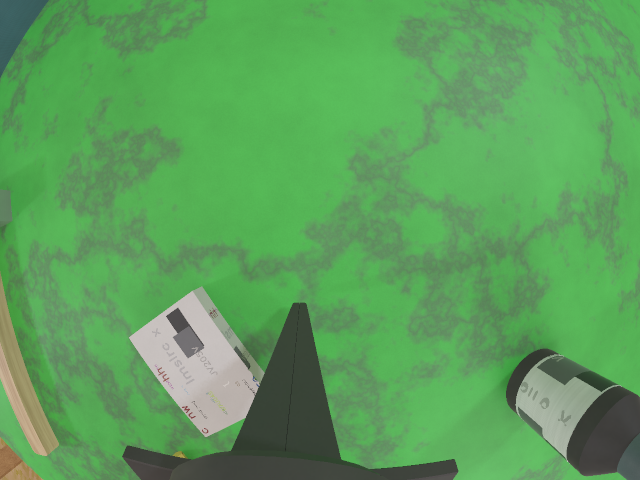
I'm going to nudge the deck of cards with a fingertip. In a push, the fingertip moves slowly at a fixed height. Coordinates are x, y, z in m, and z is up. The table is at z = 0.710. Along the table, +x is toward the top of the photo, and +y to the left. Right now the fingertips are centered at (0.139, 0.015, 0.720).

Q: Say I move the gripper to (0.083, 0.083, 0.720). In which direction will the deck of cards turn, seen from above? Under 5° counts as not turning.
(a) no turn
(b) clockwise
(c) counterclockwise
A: b

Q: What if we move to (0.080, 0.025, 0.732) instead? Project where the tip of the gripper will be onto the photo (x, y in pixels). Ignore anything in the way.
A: (283, 402)

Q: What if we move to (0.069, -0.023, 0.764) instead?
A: (372, 449)
